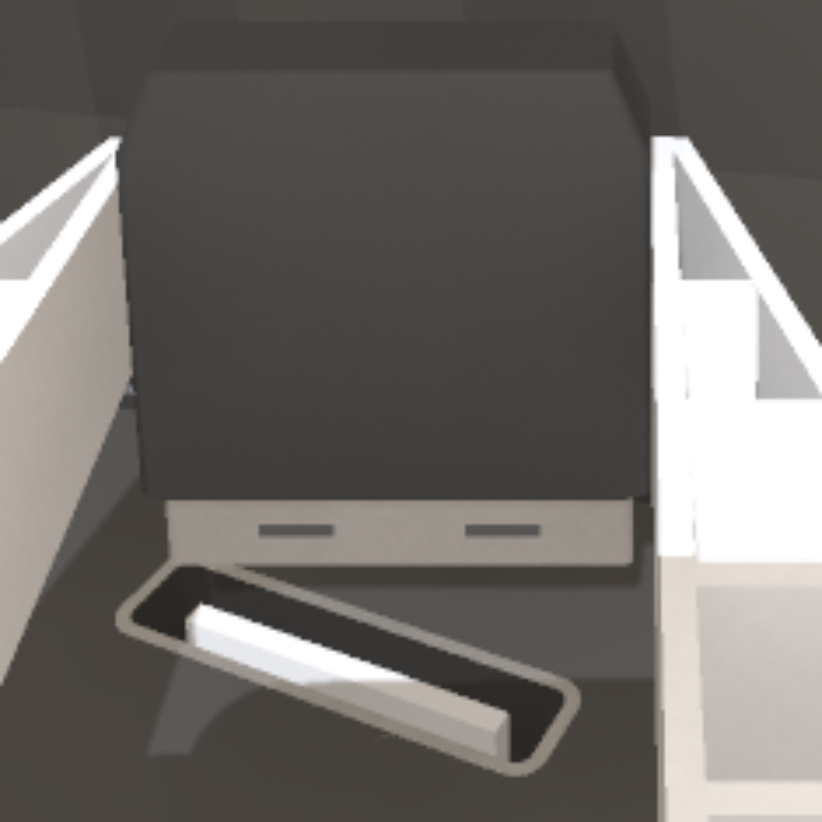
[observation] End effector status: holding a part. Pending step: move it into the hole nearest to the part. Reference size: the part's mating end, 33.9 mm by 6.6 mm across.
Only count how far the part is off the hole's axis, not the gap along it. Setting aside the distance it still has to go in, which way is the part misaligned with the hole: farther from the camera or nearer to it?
Farther
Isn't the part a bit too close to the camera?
No
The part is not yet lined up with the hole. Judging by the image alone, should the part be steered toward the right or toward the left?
Toward the left
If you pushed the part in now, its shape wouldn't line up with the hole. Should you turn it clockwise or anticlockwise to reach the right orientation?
Turn it clockwise.
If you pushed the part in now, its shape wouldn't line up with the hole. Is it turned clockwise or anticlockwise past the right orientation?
It's turned anticlockwise past it.
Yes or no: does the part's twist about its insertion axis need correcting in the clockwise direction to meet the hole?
Yes
